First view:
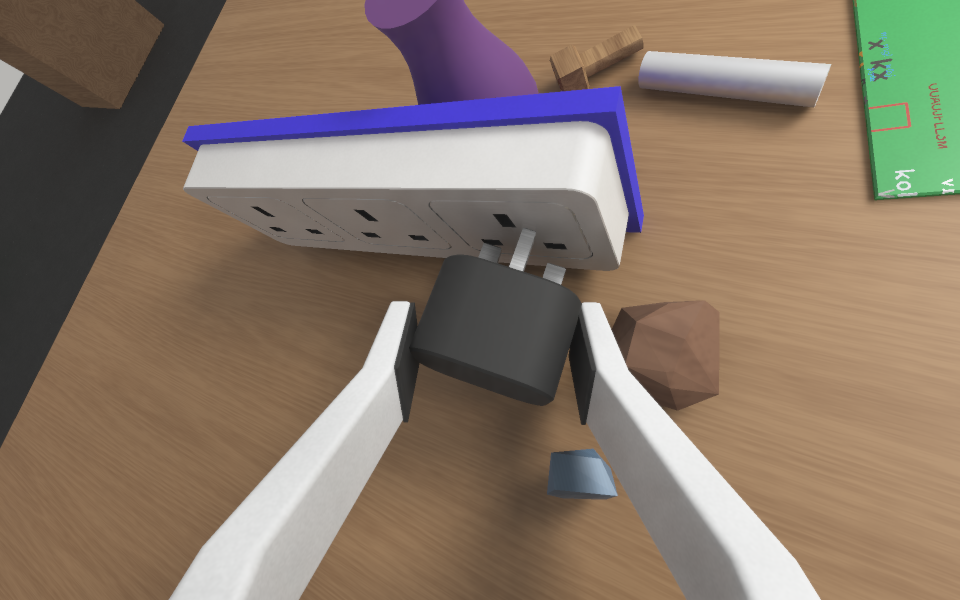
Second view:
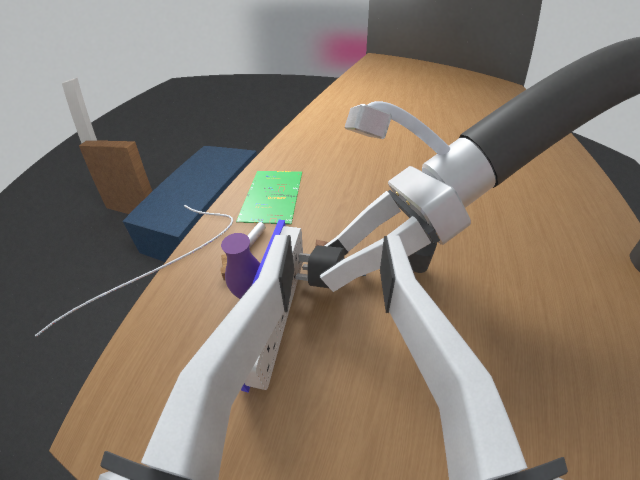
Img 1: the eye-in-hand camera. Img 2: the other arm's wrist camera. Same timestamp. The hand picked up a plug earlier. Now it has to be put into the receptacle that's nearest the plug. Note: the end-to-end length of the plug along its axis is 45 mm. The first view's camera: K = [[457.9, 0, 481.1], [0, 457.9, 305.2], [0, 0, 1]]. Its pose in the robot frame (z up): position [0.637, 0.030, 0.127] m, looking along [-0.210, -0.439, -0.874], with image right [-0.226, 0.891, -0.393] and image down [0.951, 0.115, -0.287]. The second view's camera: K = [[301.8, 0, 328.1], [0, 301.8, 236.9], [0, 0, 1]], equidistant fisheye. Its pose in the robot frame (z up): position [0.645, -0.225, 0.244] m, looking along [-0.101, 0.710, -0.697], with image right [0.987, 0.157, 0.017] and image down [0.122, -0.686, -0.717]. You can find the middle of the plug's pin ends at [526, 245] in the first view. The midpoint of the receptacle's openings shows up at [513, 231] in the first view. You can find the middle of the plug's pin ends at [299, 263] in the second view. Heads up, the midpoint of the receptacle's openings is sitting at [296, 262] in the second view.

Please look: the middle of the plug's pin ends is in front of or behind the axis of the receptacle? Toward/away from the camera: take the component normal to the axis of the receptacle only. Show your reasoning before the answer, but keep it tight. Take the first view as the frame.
The first view: tip at [526, 245], receptacle at [513, 231]
The second view: tip at [299, 263], receptacle at [296, 262]
Let g be the gap along the axis, d the offset away from the first view's camera, and s the offset to the right in the first view
s ≈ 5.0 mm
In the first view it looks 3.1 mm out along the axis: 0.93 g + 0.37 d - 0.01 s = 3.1
In the second view it looks 0.6 mm across the axis (down is positive): 0.9 d - 0.44 s = 0.6
Solving: g = 2.1 mm, d = 3.1 mm
Final answer: behind

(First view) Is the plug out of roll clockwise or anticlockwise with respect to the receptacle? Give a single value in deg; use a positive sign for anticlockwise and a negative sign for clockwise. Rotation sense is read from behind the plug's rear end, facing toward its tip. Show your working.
Across its tip, its midline runs from [484, 231] to [570, 258]
Matched to the receptacle, that would run from [487, 239] to [570, 250]
So it's rolled about 22° clockwise
Final answer: -22

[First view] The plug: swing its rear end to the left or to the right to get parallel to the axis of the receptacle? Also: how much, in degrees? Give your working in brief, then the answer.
Tip at [526, 245]
30 mm back along its center line: [495, 333]
If it were straight, that would be at [506, 337]
The difference has a component of 10.9 px to the left
At about 3.37 px/mm, that's 10.9 / 3.37 = 3.2 mm
Its rear end leans asin(3.2 / 30) = 6° that way, so its tip points to the right
Final answer: 6° right

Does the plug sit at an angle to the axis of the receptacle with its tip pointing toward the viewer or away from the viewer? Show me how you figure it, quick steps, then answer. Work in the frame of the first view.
If it were straight, the plug would be seen about 69° from end-on
It's seen about 65° from end-on
Its rear end leans 69 - 65 = 4° toward the viewer, so its tip points away from the viewer
Final answer: away
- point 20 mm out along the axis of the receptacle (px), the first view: [498, 293]
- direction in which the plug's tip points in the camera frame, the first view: [0.33, -0.91, 0.27]
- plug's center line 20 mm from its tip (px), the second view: [317, 265]
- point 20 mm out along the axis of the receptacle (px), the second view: [315, 265]
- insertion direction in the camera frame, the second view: [-0.99, -0.12, 0.10]
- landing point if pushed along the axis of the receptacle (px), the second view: [297, 263]
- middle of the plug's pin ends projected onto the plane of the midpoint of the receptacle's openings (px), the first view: [528, 238]
